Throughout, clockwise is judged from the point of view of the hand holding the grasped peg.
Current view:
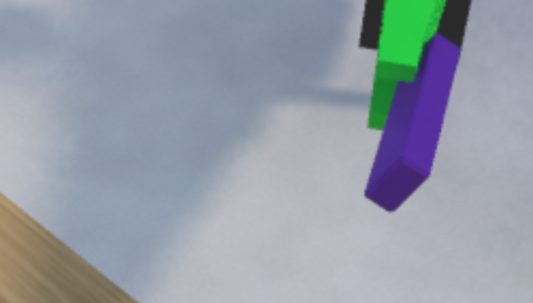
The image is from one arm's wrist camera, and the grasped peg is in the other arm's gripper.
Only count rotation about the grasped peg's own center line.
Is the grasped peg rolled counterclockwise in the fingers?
yes
